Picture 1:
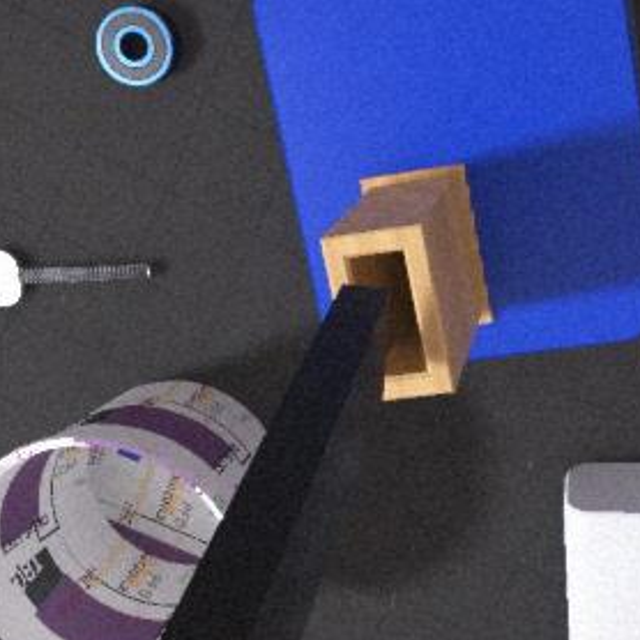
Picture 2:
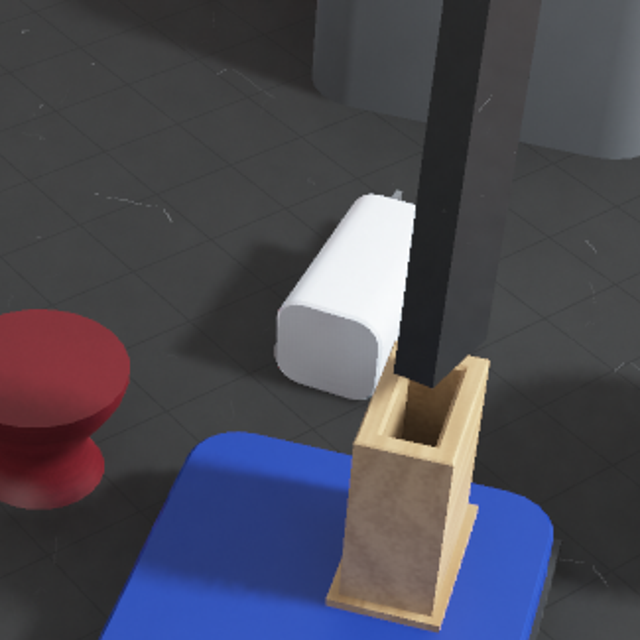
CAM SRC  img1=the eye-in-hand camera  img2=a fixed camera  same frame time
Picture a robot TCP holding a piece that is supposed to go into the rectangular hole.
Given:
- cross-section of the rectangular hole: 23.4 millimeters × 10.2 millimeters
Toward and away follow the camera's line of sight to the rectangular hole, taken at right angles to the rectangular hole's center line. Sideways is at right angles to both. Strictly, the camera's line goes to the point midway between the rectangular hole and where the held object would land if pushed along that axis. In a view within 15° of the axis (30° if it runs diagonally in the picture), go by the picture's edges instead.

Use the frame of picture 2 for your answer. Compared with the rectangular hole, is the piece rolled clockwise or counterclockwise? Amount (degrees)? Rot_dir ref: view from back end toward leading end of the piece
clockwise, 16°

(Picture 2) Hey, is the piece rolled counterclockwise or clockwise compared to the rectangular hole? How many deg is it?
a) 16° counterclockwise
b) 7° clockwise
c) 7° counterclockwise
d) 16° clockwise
d
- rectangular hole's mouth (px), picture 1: (387, 316)
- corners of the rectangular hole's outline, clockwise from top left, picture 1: (347, 258), (402, 251), (427, 373), (373, 380)
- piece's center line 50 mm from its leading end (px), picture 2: (477, 108)
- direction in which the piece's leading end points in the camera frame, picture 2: [-0.05, 0.81, 0.58]
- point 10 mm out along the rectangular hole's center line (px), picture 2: (428, 358)
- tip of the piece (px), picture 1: (363, 342)
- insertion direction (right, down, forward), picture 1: [0.10, -0.21, 0.97]
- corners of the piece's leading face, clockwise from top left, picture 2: (393, 373), (447, 324), (486, 339), (432, 388)
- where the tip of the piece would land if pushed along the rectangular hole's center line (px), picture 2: (434, 400)
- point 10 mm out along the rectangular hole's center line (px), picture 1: (375, 337)

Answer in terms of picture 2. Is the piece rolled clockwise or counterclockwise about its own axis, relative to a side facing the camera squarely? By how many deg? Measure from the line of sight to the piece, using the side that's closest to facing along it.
clockwise, 23°
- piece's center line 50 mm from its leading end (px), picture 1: (280, 541)
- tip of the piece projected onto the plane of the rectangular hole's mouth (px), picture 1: (377, 320)
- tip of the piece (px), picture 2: (440, 356)
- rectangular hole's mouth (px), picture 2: (423, 399)

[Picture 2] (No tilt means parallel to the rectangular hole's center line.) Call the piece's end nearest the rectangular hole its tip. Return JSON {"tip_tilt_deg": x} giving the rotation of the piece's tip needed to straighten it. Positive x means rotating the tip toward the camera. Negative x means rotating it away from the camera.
{"tip_tilt_deg": -7}

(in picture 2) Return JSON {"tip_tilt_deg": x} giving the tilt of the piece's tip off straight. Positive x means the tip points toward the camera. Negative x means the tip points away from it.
{"tip_tilt_deg": 7}

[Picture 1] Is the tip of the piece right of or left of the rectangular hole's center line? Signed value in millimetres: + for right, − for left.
-1.3

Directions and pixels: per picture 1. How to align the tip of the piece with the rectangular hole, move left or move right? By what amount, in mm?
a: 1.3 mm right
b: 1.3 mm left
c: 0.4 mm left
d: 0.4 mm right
a
